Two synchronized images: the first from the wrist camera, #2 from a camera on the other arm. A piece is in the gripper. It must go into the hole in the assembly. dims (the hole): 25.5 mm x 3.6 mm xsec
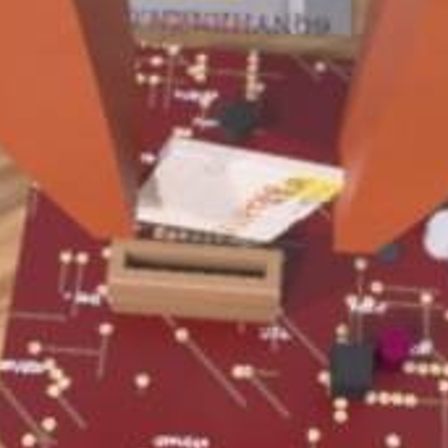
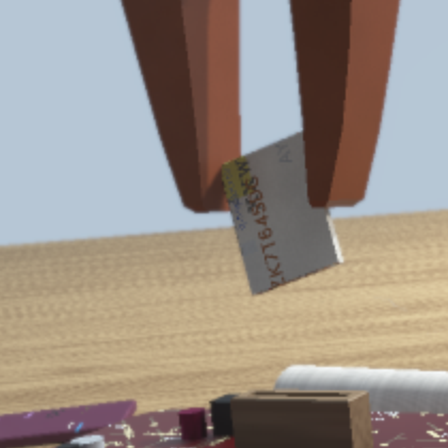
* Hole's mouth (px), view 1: (195, 264)
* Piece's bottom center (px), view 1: (194, 222)
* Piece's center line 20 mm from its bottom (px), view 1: (234, 186)
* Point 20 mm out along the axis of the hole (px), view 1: (194, 211)
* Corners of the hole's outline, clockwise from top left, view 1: (125, 250), (267, 260), (266, 278), (123, 268)
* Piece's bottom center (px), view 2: (297, 279)
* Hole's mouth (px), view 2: (298, 394)
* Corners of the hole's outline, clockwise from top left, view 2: (246, 395), (255, 391), (352, 393), (344, 397)
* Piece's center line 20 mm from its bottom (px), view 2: (275, 197)
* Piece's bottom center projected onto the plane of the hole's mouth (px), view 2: (308, 388)
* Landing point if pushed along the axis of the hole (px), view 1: (195, 290)
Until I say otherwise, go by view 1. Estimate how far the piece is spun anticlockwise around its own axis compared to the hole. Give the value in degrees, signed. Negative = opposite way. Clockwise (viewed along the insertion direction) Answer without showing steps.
1.1
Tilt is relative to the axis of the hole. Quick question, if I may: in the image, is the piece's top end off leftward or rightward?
It is off 16.1° rightward.
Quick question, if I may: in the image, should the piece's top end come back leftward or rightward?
It should come back 16.1° leftward.
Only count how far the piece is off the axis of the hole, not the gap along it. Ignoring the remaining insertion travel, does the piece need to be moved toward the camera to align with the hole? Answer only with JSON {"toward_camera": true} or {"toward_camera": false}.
{"toward_camera": false}
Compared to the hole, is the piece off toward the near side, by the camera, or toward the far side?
Toward the near side, 5.0 mm.
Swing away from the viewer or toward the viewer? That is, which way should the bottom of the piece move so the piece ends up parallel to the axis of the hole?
Toward
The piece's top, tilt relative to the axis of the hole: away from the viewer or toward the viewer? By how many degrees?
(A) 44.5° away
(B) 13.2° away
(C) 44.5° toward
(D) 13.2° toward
D
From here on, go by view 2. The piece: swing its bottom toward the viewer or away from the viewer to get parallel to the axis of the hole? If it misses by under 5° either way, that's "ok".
Away
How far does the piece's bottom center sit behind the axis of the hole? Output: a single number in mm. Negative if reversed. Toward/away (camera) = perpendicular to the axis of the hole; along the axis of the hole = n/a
4.5
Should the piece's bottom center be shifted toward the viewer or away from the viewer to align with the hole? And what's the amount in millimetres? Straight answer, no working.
4.5 mm toward
